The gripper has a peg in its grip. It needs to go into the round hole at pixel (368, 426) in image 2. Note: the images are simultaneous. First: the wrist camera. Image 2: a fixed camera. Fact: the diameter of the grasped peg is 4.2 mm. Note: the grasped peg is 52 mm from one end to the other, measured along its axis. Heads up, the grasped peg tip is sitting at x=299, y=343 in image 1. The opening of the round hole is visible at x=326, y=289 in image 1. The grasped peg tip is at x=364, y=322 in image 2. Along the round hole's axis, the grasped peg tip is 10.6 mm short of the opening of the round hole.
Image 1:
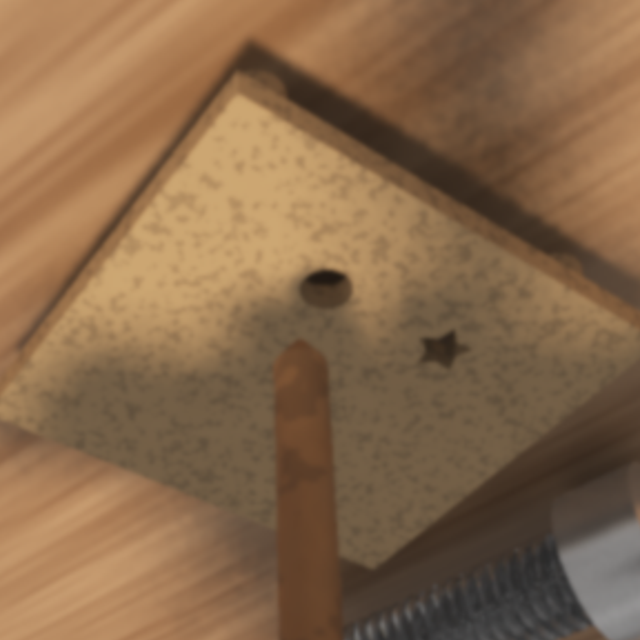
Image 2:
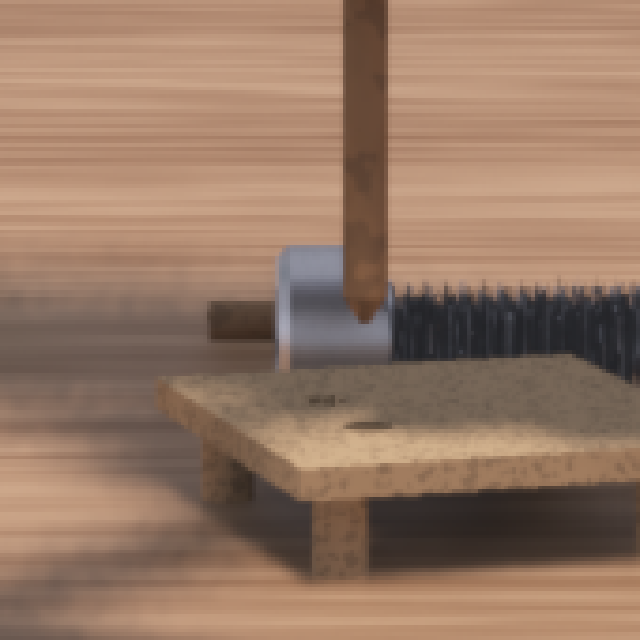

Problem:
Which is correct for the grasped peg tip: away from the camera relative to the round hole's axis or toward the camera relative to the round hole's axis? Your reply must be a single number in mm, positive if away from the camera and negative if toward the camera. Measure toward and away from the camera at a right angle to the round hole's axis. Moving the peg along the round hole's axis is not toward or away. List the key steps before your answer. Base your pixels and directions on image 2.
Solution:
Image 2: tip at x=364, y=322, round hole at x=368, y=426
Image 1: tip at x=299, y=343, round hole at x=326, y=289
Let g be the gap along the axis, d the offset away from image 2's camera, and s the offset to the right in image 2
s ≈ -0.3 mm
In image 2 it looks 9.5 mm out along the axis: 0.98 g + 0.19 d = 9.5
In image 1 it looks -2.3 mm across the axis (right is positive): 0.54 d - 0.84 s = -2.3
Solving: g = 10.6 mm, d = -4.7 mm
Final answer: -4.7
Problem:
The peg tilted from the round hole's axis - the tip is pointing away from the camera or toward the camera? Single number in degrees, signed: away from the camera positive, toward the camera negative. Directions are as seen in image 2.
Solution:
0
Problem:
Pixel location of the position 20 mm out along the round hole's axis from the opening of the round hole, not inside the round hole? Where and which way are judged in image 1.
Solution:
x=337, y=468
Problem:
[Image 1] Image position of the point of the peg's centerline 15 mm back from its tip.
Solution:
x=305, y=494
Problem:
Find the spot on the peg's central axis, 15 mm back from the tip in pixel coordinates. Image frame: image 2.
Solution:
x=365, y=160
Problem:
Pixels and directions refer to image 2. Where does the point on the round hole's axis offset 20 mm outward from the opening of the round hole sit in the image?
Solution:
x=368, y=212
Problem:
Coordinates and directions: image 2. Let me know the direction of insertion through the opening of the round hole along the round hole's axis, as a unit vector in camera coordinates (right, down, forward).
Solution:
[-0.01, 0.97, 0.26]
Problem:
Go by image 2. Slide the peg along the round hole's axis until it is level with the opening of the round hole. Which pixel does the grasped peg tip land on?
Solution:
x=364, y=436
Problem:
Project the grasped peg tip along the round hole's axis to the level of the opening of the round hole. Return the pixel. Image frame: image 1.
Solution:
x=296, y=254
